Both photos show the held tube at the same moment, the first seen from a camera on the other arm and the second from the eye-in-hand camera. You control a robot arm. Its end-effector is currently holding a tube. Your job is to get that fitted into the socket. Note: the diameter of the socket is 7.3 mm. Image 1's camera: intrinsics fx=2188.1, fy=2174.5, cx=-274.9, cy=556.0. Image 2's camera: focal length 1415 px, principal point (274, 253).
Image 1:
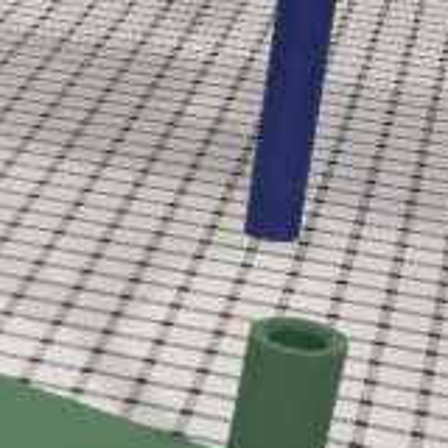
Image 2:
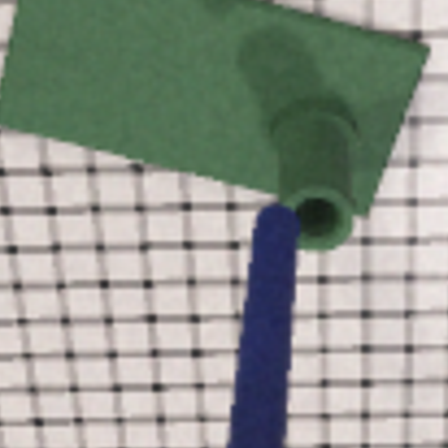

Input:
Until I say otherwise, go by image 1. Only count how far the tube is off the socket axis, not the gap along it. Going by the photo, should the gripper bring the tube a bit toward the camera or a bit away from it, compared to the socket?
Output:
A bit toward the camera, 6 mm.

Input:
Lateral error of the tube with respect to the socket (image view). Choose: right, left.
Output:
Left

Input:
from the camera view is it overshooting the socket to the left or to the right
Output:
to the left

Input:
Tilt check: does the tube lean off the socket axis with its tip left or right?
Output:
Right

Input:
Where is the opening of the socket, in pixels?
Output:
(299, 336)

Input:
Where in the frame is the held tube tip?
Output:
(271, 233)

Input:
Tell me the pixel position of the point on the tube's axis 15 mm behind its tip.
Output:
(288, 118)

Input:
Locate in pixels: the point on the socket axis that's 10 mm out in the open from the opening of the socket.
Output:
(314, 262)

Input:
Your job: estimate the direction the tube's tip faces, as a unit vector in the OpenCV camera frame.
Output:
[-0.03, 0.89, 0.46]

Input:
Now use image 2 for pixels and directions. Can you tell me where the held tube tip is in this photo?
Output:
(276, 224)

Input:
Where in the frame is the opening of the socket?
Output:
(316, 220)

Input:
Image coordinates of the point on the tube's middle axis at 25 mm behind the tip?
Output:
(268, 313)

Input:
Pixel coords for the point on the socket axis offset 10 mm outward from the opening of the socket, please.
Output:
(318, 252)

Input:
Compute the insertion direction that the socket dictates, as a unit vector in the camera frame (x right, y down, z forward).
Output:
[0.01, -0.53, 0.85]

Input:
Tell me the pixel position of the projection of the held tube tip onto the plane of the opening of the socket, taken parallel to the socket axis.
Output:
(277, 189)

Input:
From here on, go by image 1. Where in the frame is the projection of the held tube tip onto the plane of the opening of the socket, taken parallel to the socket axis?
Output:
(255, 310)
